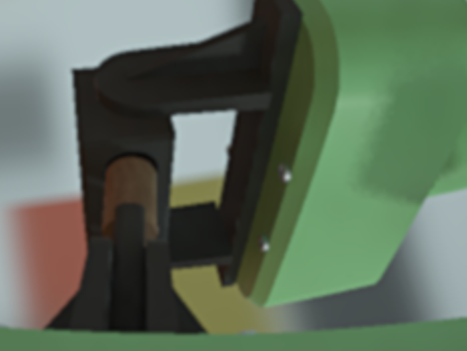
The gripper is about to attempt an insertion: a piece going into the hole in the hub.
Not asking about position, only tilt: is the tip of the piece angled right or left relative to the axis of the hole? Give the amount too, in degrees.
9 degrees right

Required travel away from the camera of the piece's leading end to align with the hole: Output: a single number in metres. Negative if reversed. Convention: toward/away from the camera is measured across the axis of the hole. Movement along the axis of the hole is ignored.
0.0000

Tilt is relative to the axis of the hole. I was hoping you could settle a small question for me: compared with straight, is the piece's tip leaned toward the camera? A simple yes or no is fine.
No

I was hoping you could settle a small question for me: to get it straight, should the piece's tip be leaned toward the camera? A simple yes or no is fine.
Yes

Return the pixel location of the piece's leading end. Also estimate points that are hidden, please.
[131, 174]

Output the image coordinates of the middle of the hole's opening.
[130, 171]

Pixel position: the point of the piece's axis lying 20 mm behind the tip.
[129, 236]

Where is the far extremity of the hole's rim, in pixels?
[133, 188]

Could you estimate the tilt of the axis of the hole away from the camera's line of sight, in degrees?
49

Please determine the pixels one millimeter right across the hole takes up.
3.9

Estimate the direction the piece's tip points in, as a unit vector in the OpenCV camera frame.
[0.02, -0.63, 0.78]

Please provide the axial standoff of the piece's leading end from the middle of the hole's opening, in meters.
0.0011

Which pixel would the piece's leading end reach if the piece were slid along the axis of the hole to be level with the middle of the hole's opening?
[130, 171]
